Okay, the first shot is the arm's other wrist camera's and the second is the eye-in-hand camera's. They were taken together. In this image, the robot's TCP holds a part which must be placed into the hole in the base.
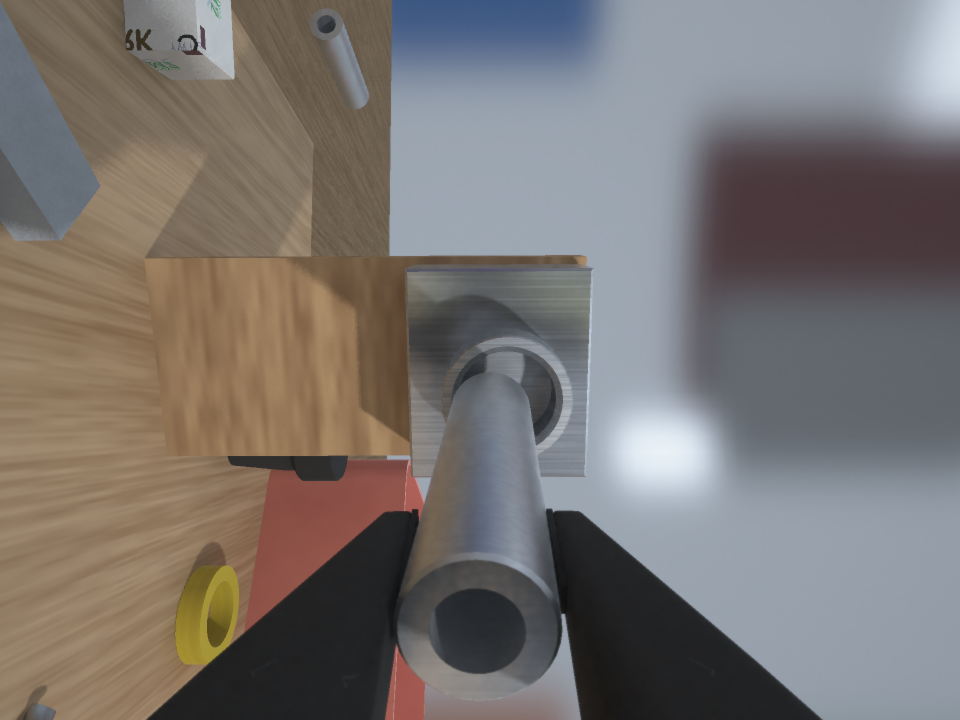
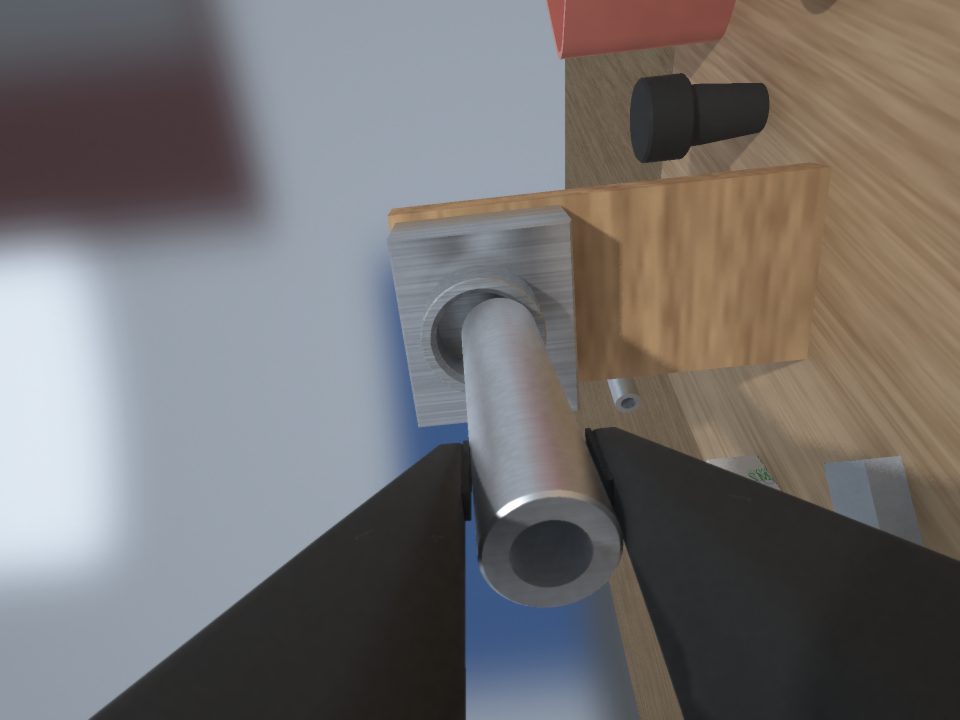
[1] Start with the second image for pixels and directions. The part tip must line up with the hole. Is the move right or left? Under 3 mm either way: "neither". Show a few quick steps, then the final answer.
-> Tip at x=499, y=334, hole at x=483, y=339
Gap along the axis ≈ 1.9 mm
Pushed straight in, it lands at x=498, y=331
Its miss has a component of 16.0 px right
Scale that way ≈ 3.94 px/mm
Offset = 16.0 / 3.94 = 4.1 mm
So: left

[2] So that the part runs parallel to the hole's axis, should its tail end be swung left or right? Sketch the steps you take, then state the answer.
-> Tip at x=499, y=334
50 mm back along its center line: x=522, y=434
If it were straight, that would be at x=513, y=440
The difference has a component of 9.7 px right
At about 5.73 px/mm, that's 9.7 / 5.73 = 1.7 mm
Its tail end leans asin(1.7 / 50) = 2° that way, so its tip points left
So: left

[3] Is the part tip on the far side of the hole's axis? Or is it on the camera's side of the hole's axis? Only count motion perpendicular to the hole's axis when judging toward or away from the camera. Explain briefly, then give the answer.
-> The second image: tip at x=499, y=334, hole at x=483, y=339
The first image: tip at x=490, y=410, hole at x=507, y=401
Let g be the gap along the axis, d the offset away from the second image's camera, and s the offset to the right in the second image
s ≈ 4.1 mm
In the second image it looks -1.0 mm out along the axis: 0.38 g + 0.92 d - 0.03 s = -1.0
In the first image it looks 1.6 mm out along the axis: 0.27 g - 0.95 d - 0.15 s = 1.6
Solving: g = 2.0 mm, d = -1.8 mm
So: camera's side

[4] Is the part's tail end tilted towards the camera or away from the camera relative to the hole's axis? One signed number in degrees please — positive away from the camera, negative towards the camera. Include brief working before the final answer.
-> If it were straight, the part would be seen about 22° from end-on
It's seen about 21° from end-on
Its tail end leans 22 - 21 = 1° towards the camera, so its tip points away from the camera
So: -1
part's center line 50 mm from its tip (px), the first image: x=484, y=505
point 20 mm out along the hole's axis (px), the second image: x=486, y=373
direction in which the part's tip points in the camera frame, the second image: [-0.05, -0.39, 0.92]
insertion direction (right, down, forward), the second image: [-0.02, -0.41, 0.91]
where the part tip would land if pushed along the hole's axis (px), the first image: x=490, y=408

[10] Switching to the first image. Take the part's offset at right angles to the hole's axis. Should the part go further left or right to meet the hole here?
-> right

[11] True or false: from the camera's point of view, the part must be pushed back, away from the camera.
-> False

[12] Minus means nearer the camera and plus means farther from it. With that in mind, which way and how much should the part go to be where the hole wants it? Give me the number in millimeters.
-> -1.3 mm
